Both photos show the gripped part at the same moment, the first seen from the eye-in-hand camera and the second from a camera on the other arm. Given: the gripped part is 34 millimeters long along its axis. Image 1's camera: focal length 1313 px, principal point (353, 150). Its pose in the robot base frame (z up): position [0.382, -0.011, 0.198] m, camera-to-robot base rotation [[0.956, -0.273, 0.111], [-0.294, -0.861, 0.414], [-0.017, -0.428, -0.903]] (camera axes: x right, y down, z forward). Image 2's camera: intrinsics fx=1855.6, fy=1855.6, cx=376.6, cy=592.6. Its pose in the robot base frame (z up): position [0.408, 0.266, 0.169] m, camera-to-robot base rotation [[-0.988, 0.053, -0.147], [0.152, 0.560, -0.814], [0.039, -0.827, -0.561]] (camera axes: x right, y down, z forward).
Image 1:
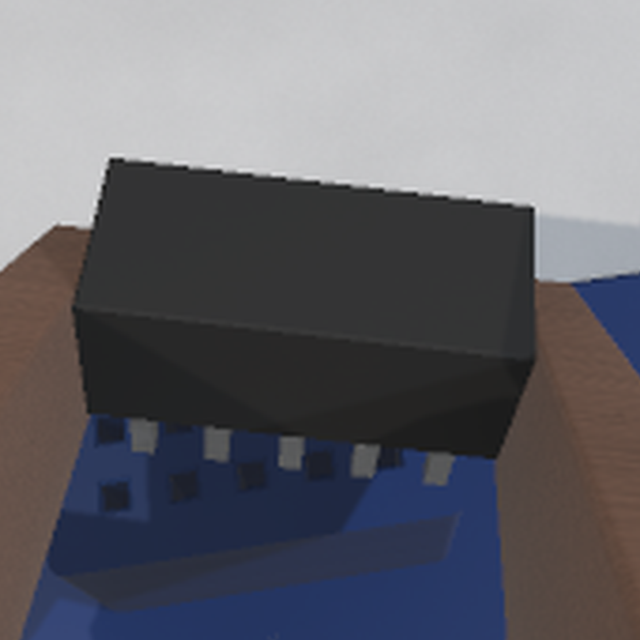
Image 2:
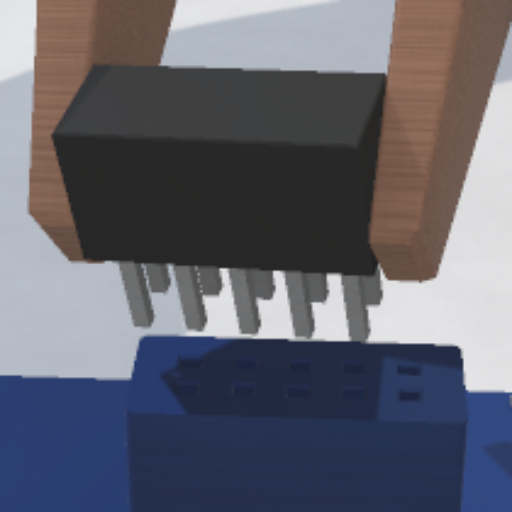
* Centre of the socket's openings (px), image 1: (247, 440)
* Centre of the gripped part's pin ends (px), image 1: (294, 425)
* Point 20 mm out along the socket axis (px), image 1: (230, 397)
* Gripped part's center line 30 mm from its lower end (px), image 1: (311, 277)
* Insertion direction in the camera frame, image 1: [0.02, 0.43, 0.90]
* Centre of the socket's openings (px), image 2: (298, 377)
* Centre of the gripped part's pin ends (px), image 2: (258, 311)
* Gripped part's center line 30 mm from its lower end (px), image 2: (224, 130)
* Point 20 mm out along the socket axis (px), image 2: (301, 249)
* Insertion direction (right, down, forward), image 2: [-0.04, 0.83, 0.56]
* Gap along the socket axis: 10 mm
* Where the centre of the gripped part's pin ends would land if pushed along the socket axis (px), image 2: (258, 371)
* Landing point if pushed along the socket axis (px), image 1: (299, 444)
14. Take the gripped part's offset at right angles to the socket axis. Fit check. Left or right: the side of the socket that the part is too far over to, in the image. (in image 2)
Left
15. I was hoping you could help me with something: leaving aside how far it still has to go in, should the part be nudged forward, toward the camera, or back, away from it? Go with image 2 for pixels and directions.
forward
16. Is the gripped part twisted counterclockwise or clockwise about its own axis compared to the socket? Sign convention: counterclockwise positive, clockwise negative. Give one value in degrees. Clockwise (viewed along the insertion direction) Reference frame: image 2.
-13.5
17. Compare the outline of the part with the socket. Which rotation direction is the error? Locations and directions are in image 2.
Clockwise
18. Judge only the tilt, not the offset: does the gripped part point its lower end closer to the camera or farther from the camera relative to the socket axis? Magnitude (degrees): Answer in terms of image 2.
Farther, 12.1 degrees
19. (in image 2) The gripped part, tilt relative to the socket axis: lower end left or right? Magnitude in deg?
Right, 8.4 degrees
